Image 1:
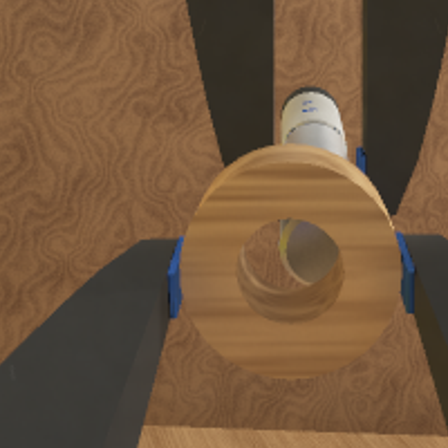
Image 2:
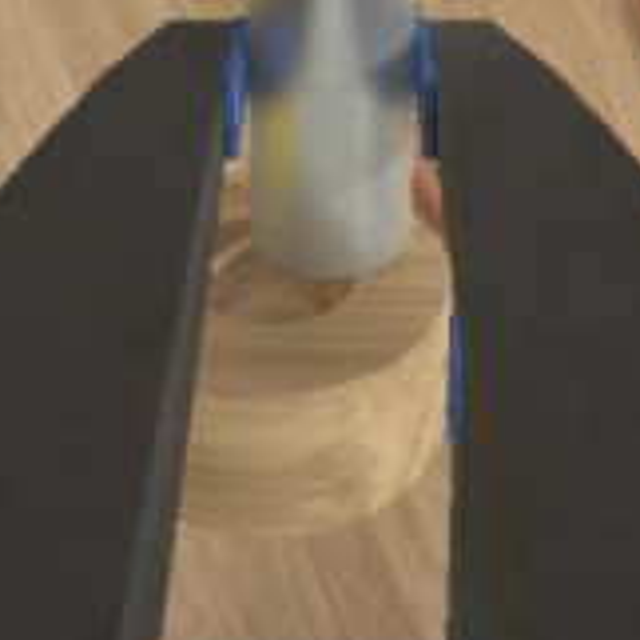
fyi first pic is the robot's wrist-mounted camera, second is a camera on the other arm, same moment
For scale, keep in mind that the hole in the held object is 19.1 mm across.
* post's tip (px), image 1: (323, 250)
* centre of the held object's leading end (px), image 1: (291, 241)
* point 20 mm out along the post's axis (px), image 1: (328, 303)
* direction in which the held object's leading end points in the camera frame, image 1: [0.02, -0.07, 1.00]
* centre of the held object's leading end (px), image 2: (272, 266)
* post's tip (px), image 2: (330, 230)
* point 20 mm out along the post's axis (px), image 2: (330, 373)
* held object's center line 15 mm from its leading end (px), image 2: (271, 386)
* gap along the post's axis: 2 mm
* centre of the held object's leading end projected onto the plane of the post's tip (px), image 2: (272, 249)
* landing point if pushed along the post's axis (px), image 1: (291, 236)
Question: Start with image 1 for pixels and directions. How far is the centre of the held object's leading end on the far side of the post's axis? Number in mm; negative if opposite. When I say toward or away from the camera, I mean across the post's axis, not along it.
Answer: -3
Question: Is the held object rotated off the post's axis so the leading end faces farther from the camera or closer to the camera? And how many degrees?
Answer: farther, 6 degrees
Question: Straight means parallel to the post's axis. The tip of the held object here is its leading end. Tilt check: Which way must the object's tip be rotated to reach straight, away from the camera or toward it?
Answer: The tip must be rotated 6° toward the camera.
